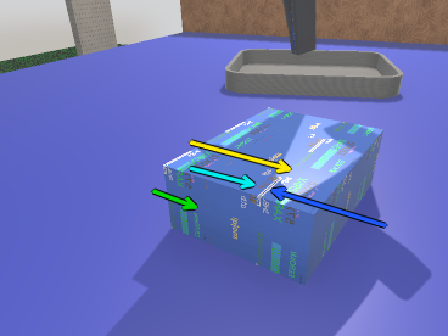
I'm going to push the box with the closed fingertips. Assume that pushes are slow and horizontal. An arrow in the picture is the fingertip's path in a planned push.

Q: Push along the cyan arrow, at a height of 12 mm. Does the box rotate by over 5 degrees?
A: No.
